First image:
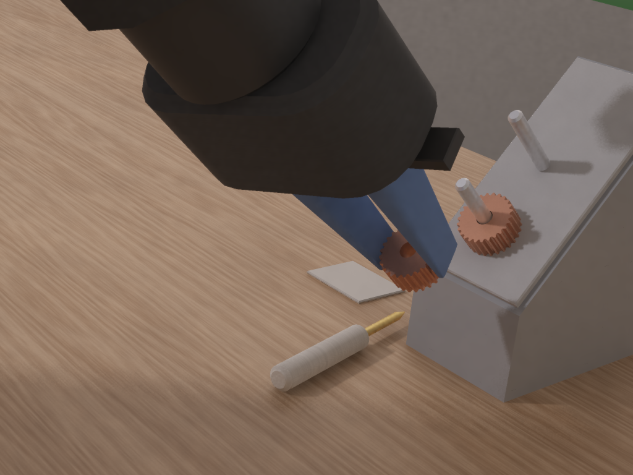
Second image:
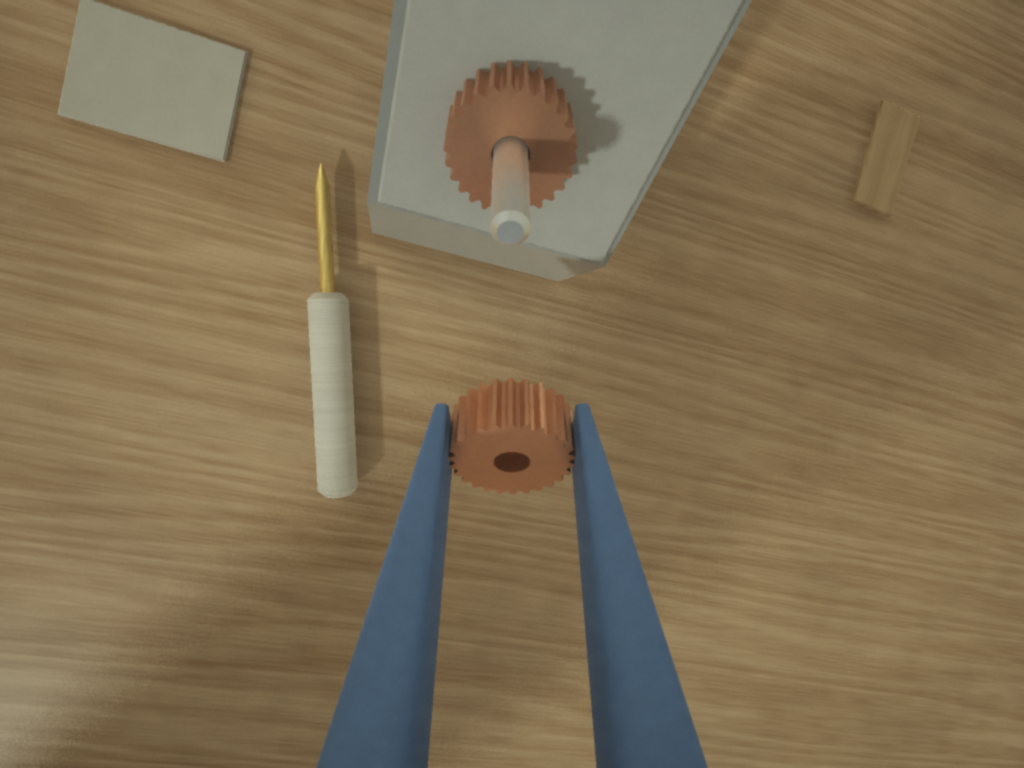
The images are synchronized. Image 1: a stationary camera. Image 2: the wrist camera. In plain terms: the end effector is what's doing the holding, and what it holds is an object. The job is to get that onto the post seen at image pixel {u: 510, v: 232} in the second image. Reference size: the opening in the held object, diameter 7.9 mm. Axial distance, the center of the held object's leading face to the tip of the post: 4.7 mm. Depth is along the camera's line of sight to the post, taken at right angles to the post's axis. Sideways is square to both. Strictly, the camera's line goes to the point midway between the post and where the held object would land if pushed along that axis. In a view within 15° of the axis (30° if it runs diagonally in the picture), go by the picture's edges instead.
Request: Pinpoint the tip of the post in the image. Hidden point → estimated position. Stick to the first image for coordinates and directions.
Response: [461, 182]

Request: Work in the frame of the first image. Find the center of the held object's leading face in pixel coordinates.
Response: [420, 264]

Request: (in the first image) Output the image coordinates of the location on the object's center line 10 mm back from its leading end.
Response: [410, 252]

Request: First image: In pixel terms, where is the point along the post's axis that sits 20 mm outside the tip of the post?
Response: [442, 155]

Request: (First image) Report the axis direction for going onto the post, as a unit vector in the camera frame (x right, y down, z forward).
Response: [0.48, 0.54, 0.69]

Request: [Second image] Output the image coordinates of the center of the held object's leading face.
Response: [511, 417]

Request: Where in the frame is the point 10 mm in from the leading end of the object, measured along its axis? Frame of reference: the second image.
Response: [511, 455]

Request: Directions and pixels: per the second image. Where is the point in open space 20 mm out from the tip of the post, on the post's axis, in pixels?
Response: [510, 311]

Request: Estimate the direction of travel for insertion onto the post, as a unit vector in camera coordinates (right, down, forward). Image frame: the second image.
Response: [0.00, -0.75, 0.66]

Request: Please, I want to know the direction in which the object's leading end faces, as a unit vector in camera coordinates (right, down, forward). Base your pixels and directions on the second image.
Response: [0.00, -0.75, 0.66]

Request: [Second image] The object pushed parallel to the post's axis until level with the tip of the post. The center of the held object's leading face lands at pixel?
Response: [511, 401]

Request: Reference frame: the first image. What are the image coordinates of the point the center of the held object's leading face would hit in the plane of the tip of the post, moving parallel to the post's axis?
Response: [424, 270]

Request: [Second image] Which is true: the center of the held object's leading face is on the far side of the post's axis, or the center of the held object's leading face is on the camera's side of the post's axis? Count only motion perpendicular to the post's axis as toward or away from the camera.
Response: Far side

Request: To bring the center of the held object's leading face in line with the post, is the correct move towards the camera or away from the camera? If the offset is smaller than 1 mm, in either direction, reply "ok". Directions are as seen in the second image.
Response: Towards
